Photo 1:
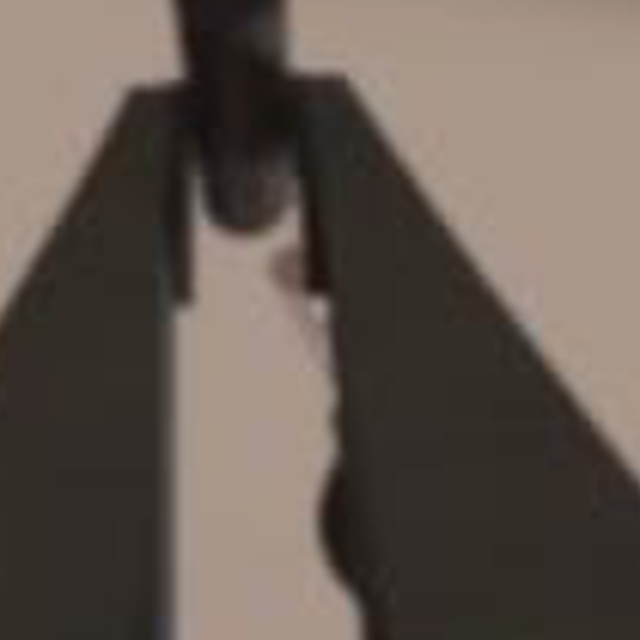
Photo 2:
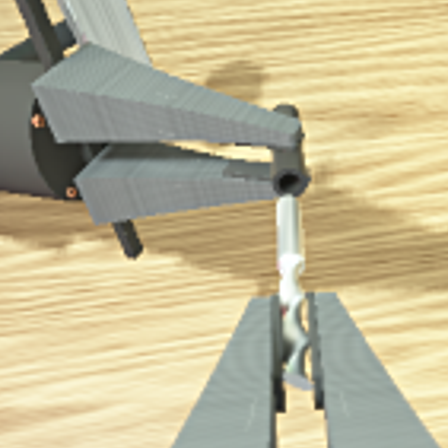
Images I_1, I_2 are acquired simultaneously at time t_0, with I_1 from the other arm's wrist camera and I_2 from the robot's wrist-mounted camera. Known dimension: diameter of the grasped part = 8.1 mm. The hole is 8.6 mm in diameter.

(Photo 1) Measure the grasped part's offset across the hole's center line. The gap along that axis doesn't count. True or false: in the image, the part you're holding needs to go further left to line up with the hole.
True

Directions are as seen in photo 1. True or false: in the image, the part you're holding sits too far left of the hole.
False

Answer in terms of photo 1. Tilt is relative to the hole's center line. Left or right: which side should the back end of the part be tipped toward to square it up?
Left
